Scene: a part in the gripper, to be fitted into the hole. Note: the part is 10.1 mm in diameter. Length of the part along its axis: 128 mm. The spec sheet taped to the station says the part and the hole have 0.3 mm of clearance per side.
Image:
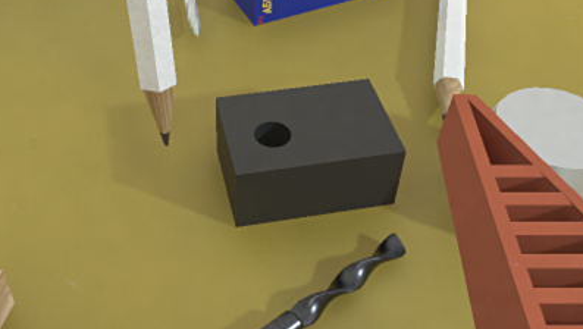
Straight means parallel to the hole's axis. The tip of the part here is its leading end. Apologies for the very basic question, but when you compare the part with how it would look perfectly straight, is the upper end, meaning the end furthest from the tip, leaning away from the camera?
Yes
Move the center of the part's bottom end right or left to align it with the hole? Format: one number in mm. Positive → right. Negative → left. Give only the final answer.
+29
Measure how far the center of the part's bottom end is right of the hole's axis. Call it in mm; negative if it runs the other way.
-29
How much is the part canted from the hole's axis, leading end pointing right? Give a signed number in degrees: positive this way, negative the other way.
+3
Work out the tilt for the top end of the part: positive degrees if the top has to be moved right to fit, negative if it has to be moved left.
+3°
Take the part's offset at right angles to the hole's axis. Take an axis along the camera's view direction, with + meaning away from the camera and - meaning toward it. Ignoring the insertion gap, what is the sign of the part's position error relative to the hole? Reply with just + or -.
-
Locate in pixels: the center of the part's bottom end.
(166, 145)
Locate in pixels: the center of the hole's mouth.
(272, 134)
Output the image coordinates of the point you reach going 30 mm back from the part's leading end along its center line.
(152, 46)
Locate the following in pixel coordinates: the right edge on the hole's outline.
(291, 134)
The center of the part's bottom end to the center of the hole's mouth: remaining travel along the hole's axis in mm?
9 mm
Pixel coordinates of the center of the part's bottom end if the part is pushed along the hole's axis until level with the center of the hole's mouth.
(168, 168)
